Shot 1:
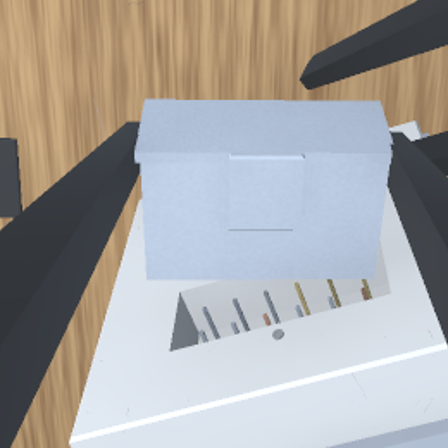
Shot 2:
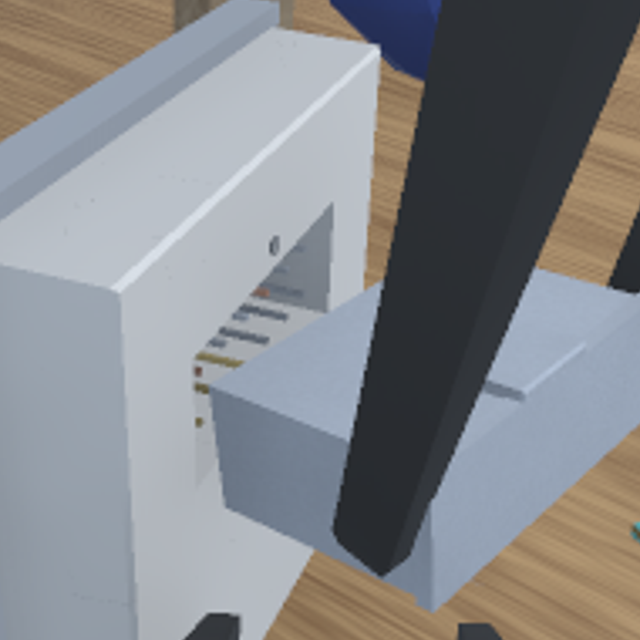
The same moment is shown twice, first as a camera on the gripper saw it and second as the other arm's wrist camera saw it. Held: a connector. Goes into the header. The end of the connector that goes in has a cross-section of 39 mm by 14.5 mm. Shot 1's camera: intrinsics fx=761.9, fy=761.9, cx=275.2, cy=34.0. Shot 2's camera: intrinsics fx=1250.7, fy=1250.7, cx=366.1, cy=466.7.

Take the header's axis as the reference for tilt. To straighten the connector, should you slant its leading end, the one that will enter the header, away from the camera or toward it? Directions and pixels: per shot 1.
toward
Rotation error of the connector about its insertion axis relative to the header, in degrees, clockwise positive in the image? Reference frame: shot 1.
-1.7
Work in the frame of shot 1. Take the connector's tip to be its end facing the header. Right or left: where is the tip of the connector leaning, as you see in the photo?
left
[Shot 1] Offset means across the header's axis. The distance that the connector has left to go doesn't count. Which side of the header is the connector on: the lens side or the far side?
the far side
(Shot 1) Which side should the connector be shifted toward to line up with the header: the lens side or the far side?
the lens side
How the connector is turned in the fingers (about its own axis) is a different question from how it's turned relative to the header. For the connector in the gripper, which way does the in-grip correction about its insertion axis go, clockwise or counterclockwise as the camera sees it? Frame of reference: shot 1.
clockwise
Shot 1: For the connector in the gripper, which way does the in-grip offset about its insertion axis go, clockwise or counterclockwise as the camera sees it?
counterclockwise
